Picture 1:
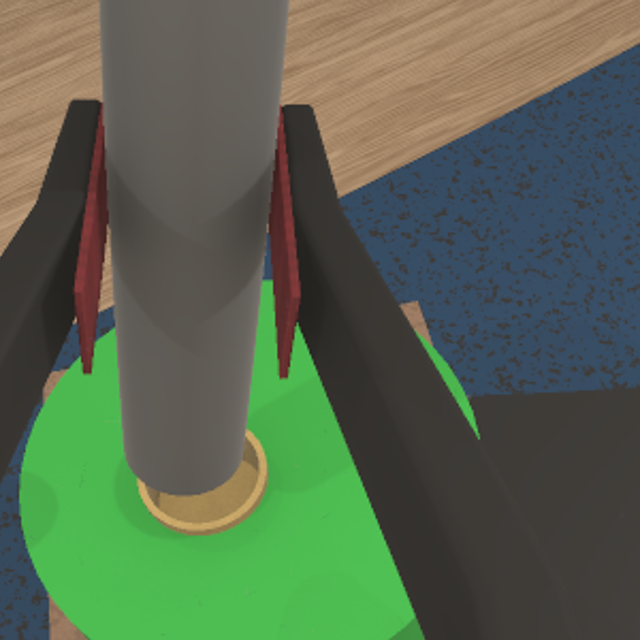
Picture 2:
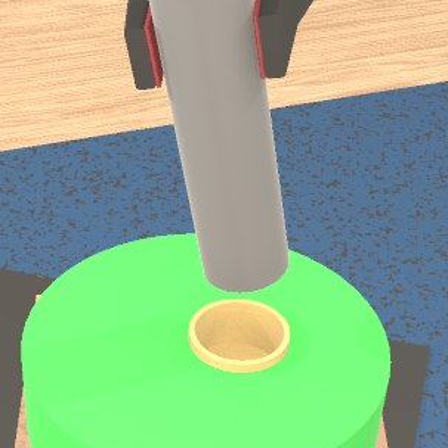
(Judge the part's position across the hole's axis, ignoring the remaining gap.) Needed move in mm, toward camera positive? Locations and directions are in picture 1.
-4.4 mm
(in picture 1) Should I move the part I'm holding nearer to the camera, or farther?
I should move it farther.
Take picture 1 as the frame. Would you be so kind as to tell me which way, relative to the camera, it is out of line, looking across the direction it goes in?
Toward the camera
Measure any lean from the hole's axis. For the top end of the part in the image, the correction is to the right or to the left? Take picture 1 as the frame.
left
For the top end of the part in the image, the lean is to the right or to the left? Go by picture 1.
right
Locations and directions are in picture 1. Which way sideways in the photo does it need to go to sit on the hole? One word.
right
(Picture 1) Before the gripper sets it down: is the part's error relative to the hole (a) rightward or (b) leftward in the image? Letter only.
b
